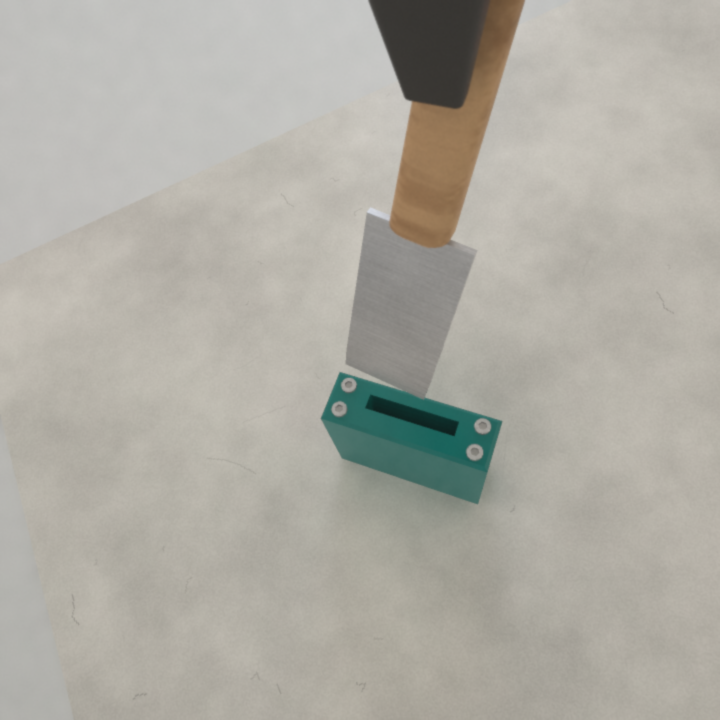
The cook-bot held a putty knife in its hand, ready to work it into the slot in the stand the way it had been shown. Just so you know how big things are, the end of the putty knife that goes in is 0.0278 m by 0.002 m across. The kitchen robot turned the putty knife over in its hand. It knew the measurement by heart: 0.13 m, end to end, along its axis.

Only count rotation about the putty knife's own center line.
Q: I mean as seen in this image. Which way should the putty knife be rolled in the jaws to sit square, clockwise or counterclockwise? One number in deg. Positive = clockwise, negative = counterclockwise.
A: -6
